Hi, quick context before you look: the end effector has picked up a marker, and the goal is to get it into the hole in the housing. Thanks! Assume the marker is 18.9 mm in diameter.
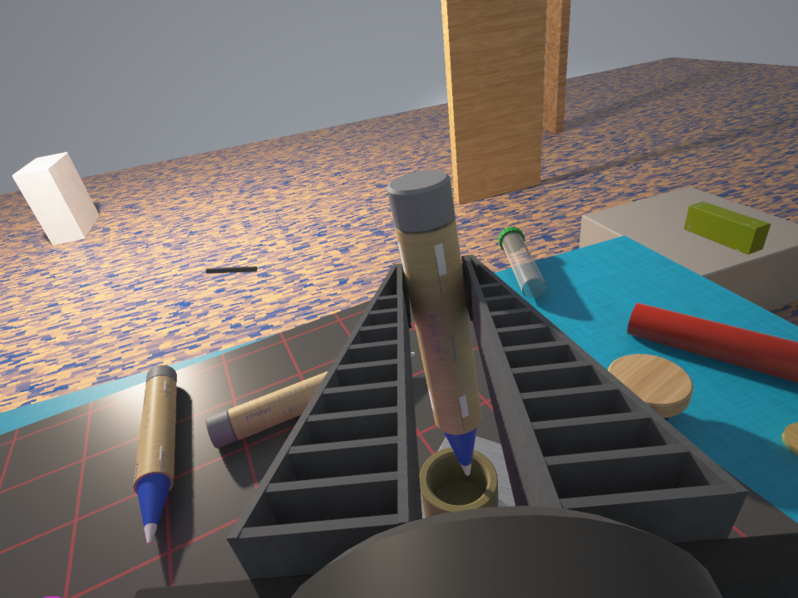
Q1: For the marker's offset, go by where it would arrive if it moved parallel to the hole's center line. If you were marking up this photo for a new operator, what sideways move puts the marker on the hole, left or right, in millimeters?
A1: Left, 4 mm
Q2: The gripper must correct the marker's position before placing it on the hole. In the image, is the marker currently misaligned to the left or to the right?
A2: To the right
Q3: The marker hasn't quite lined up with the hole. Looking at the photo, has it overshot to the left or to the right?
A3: It has overshot to the right.
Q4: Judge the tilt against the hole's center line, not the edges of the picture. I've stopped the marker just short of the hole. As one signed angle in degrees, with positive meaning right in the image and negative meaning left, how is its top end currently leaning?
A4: -3.4°
